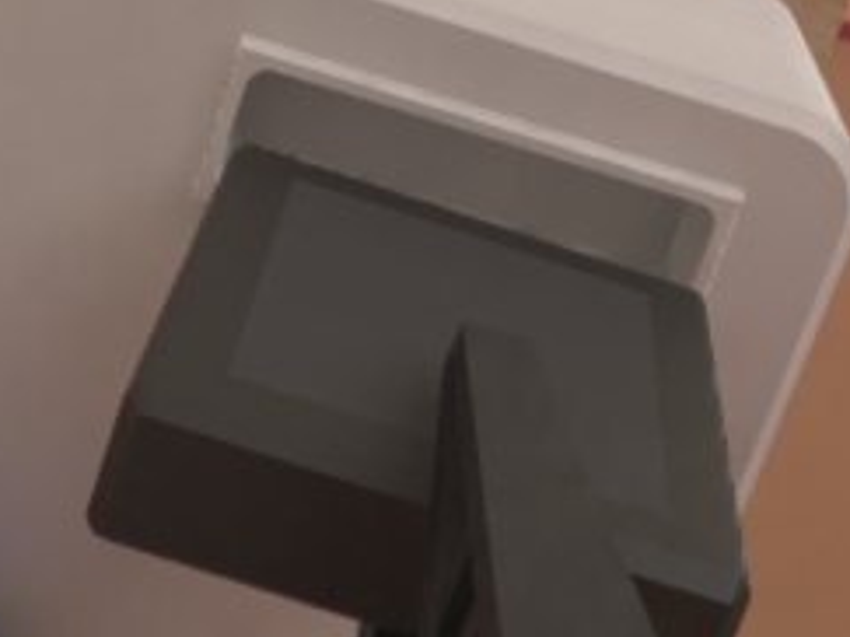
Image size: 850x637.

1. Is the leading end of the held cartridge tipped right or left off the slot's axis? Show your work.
Leading end at (453, 270)
30 mm back along its center line: (428, 468)
If it were straight, that would be at (445, 477)
The difference has a component of 17.5 px left
At about 14.7 px/mm, that's 17.5 / 14.7 = 1.2 mm
Its tail end leans asin(1.2 / 30) = 2° that way, so its leading end points right
So: Right
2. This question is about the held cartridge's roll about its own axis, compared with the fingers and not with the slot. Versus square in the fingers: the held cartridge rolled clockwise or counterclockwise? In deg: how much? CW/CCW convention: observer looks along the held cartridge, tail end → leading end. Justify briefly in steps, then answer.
Across its leading end, its midline runs from (233, 198) to (671, 342)
Square in the fingers, that would run from (233, 197) to (670, 343)
So it's rolled about 0°
So: 0°
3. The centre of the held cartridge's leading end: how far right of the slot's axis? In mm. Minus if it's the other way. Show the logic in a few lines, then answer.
Leading end at (453, 270), slot at (466, 200)
Gap along the axis ≈ 4.8 mm
Pushed straight in, it lands at (453, 244)
Its miss has a component of 11.5 px left
Scale that way ≈ 11.67 px/mm
Offset = 11.5 / 11.67 = 1.0 mm
So: -1.0
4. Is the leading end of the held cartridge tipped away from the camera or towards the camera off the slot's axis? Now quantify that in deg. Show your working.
If it were straight, the held cartridge would be seen about 27° from end-on
It's seen about 26° from end-on
Its tail end leans 27 - 26 = 1° towards the camera, so its leading end points away from the camera
So: 1° away
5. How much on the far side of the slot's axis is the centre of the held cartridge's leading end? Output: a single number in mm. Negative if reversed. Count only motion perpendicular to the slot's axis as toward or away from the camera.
+4.1
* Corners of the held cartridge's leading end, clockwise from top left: (248, 152), (689, 296), (654, 386), (218, 244)
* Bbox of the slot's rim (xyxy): [210, 63, 722, 332]
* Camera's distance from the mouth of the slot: 16.6 cm
